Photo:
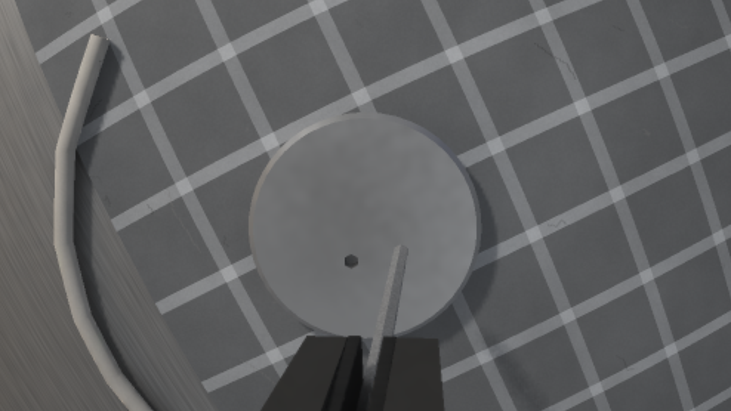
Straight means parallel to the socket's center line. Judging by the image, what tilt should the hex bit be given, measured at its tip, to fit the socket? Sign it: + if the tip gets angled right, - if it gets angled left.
-7°
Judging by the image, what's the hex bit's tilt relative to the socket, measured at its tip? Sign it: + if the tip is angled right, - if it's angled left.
7°
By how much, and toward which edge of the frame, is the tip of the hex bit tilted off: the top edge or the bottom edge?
6° toward the top edge
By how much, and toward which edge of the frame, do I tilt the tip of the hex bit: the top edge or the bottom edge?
6° toward the bottom edge
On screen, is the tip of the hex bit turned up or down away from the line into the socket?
up
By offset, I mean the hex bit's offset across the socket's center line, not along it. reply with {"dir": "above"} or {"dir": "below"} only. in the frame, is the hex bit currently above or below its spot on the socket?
{"dir": "above"}
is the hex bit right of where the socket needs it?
yes
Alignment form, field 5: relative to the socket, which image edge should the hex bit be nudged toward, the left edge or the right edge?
Left edge
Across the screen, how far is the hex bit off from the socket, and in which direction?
14.6 mm to the right
